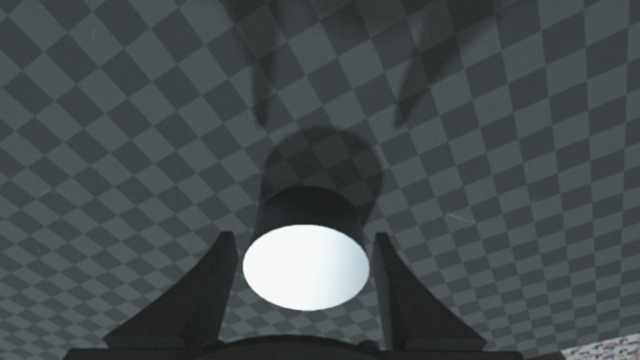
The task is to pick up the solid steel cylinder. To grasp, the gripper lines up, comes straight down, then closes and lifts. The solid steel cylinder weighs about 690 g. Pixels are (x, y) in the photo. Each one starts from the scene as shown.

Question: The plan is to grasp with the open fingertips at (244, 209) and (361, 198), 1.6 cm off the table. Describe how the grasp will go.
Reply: It slips out as the fingers close.

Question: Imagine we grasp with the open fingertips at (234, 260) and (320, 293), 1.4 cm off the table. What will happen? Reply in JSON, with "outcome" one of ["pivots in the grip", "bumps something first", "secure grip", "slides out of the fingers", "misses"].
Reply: {"outcome": "slides out of the fingers"}
